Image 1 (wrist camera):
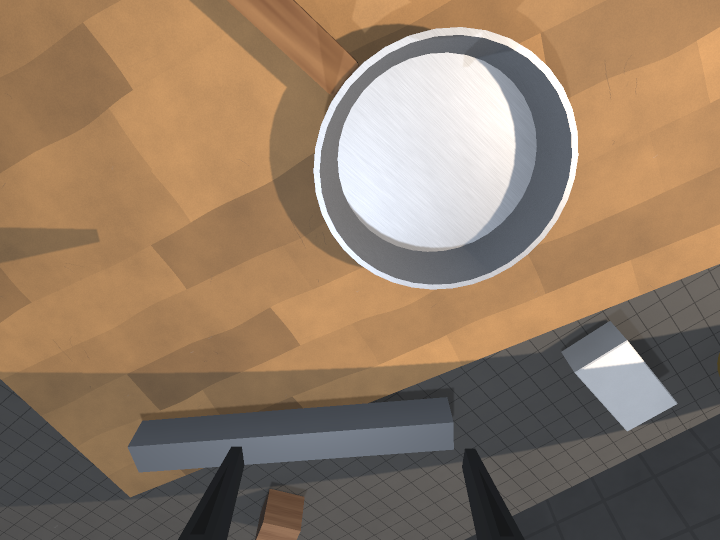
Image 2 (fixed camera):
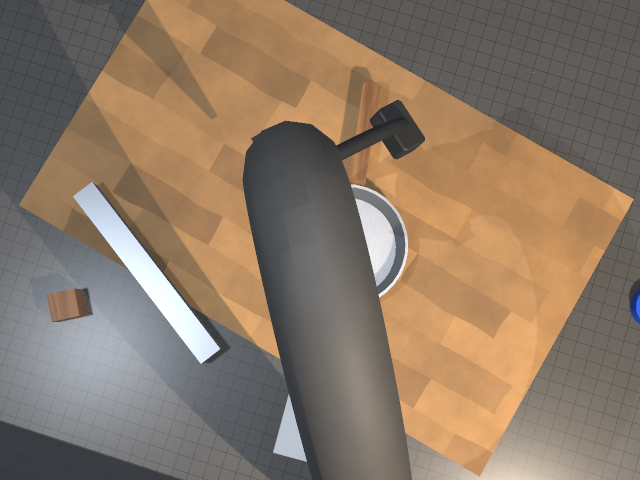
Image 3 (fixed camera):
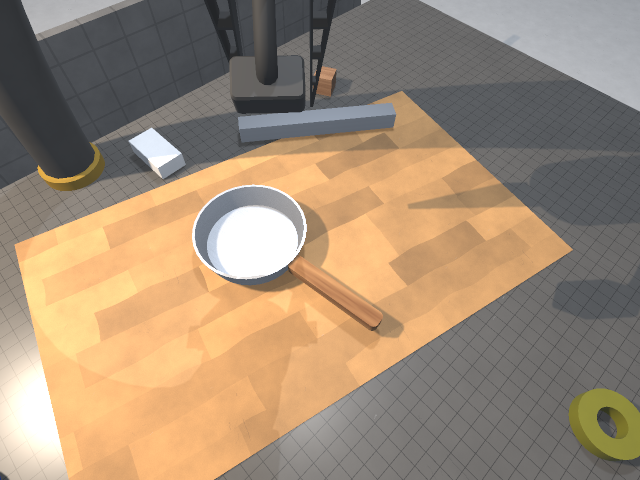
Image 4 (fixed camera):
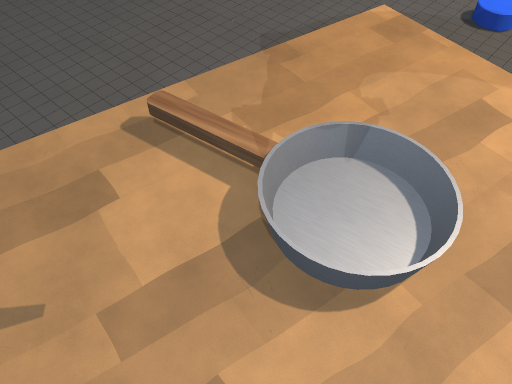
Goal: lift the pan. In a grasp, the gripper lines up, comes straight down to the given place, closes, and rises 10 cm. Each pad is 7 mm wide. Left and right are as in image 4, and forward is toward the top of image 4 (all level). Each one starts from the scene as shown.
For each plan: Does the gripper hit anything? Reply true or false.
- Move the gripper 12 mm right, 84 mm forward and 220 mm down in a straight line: true
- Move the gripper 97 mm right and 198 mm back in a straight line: false
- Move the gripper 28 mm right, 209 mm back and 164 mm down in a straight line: false
